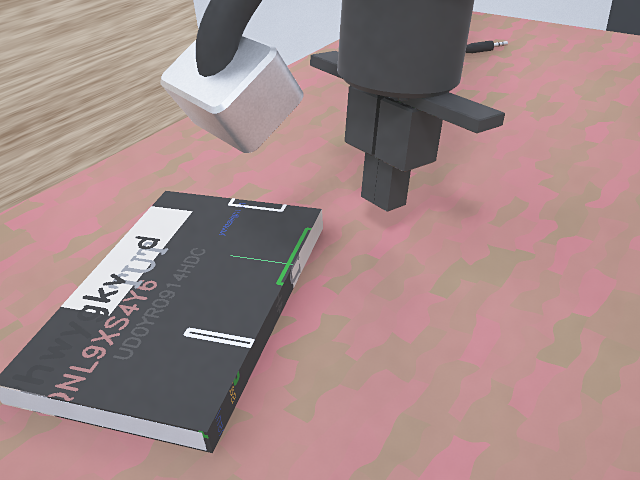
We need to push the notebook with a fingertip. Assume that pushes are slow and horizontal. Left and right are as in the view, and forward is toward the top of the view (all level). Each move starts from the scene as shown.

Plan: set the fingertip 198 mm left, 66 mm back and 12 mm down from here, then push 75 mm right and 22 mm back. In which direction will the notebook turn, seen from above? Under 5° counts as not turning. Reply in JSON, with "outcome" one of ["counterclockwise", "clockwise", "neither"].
{"outcome": "counterclockwise"}

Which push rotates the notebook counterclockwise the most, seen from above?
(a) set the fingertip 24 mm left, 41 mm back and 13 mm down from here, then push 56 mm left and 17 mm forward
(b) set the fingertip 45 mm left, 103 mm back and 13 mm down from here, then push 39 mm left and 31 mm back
(a)

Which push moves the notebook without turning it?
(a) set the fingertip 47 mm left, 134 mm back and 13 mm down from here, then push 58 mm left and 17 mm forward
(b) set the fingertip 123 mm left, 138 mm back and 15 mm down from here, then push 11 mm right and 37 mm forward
(b)

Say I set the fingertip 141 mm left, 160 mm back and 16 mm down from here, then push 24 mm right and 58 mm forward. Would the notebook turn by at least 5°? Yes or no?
No

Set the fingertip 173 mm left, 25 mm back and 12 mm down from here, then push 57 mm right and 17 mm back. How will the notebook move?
It slides along with almost no turn.

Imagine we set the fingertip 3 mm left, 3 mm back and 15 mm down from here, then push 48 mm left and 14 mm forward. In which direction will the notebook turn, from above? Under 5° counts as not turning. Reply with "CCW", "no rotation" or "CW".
CCW

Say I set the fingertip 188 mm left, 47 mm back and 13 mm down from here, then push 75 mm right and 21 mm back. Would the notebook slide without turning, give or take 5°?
No.

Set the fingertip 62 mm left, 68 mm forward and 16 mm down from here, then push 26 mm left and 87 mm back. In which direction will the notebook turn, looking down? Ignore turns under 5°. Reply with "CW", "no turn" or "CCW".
no turn

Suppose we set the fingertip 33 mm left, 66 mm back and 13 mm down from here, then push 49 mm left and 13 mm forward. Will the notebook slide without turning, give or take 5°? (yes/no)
yes

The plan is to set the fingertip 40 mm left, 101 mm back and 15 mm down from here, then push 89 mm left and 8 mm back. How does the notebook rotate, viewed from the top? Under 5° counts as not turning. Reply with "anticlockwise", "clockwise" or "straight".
clockwise

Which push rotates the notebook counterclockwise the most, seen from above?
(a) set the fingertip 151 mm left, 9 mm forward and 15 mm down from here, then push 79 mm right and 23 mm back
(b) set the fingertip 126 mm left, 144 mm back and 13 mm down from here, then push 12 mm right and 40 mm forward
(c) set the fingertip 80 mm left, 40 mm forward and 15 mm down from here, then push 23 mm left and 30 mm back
(c)
